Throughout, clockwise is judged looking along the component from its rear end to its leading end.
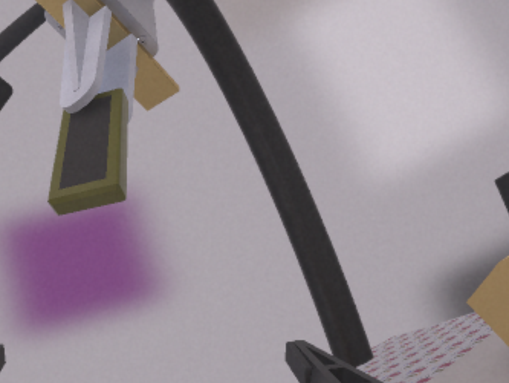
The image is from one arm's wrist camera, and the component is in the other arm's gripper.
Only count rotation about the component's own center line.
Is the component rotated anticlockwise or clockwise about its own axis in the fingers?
anticlockwise
